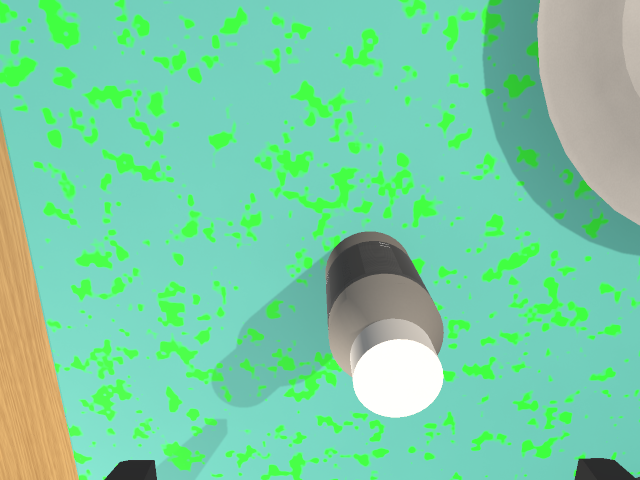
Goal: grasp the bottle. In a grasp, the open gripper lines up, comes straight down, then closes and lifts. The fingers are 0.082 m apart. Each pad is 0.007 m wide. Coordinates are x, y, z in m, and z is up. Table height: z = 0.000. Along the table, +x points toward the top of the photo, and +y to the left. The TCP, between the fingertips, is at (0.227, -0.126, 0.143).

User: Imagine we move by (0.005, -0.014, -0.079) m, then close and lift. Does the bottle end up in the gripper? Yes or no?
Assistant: No

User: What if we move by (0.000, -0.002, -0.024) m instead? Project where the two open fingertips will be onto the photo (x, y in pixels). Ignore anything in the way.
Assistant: (196, 395) and (534, 394)

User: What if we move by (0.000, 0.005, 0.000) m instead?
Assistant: (131, 471) and (552, 470)

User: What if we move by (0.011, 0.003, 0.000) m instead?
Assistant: (132, 424) and (568, 423)
